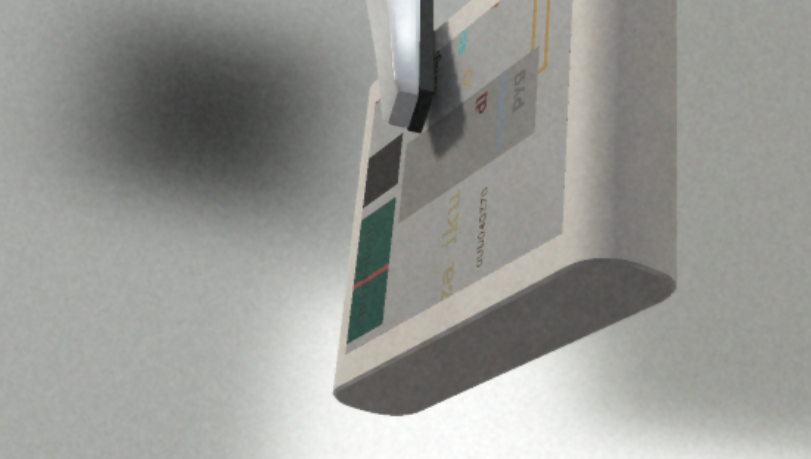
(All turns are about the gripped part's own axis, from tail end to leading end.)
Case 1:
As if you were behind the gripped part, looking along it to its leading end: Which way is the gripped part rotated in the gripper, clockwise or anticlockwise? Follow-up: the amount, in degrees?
anticlockwise, 18°
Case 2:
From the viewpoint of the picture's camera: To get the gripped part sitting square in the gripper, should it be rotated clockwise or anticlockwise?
anticlockwise
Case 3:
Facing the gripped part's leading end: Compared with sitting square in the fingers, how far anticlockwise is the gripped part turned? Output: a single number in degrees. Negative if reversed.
-18
